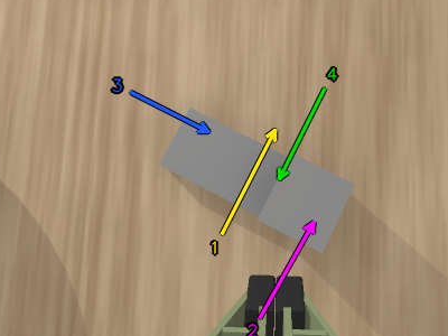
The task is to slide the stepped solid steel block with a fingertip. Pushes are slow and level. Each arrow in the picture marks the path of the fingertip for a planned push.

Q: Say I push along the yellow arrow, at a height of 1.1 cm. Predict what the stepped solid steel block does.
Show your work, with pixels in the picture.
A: The push goes from (222, 233) to (275, 130).
In the picture, it goes mostly up.
The center of mass is at (275, 187).
The push's line passes left of the center of mass.
Pushing up, left of the center of mass, turns it clockwise.
Answer: It slides, and turns clockwise by about 55° (seen from above).
